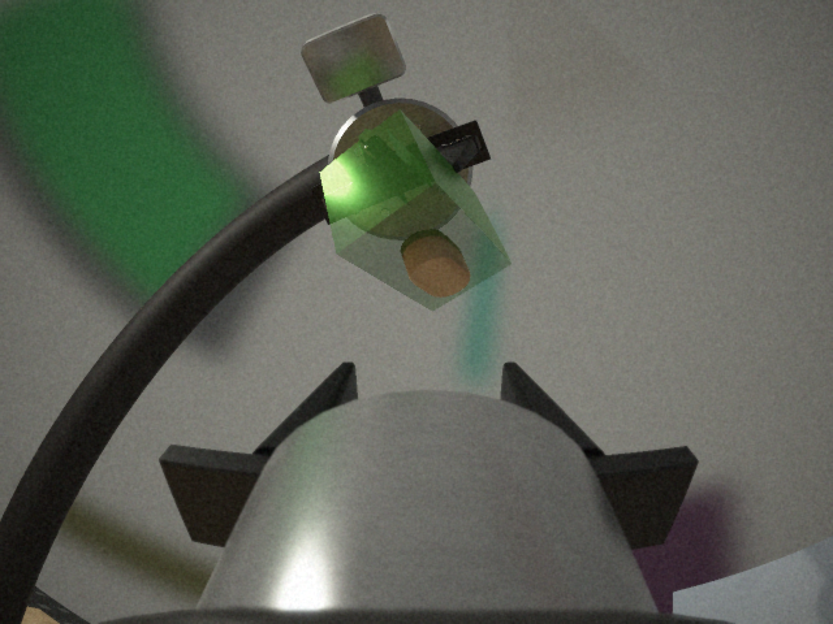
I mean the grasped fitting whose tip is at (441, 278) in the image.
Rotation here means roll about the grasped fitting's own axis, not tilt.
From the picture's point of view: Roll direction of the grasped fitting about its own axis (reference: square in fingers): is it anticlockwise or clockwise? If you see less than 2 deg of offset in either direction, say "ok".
Anticlockwise

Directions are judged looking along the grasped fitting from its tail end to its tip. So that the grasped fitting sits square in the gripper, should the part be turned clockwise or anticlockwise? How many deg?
18 deg anticlockwise

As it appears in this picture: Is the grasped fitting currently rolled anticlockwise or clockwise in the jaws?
Anticlockwise

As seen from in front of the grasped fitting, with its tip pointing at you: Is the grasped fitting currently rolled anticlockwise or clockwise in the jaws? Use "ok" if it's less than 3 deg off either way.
Anticlockwise
